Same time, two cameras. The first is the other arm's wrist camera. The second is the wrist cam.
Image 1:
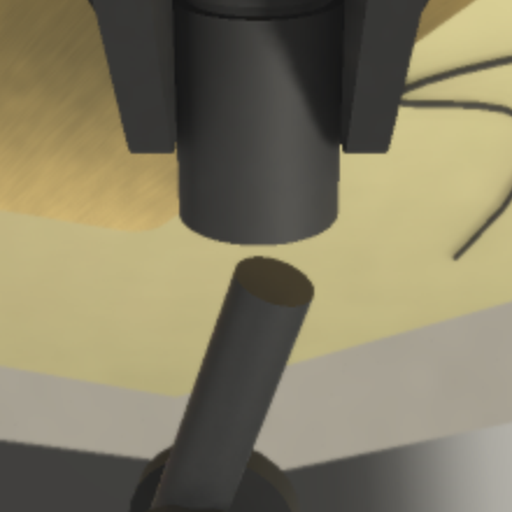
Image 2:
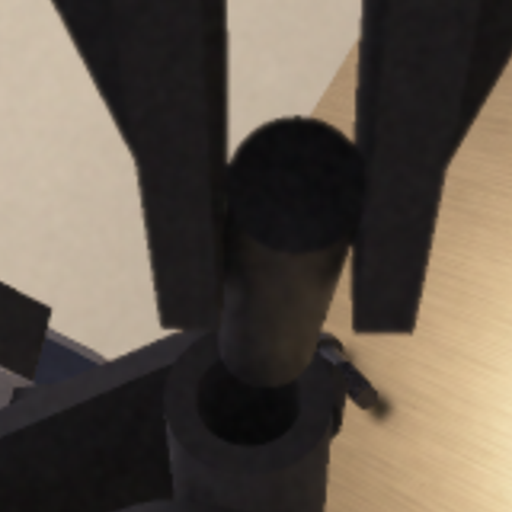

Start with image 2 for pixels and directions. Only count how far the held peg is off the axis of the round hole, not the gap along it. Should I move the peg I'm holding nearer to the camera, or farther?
I should move it nearer.

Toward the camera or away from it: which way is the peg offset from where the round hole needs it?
Away

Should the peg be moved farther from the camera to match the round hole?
No

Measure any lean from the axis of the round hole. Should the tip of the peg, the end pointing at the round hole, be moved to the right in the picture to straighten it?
Yes

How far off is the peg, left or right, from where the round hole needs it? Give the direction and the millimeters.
2 mm right

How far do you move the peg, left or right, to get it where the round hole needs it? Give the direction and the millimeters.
2 mm left

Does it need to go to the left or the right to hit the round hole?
left

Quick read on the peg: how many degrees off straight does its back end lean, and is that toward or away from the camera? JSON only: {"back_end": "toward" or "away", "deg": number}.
{"back_end": "toward", "deg": 18}
